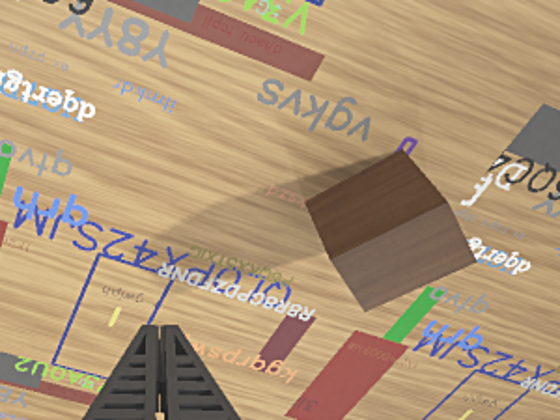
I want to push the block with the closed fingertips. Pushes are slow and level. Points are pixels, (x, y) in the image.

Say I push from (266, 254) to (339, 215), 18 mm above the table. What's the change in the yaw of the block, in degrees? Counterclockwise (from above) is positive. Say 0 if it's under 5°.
-34
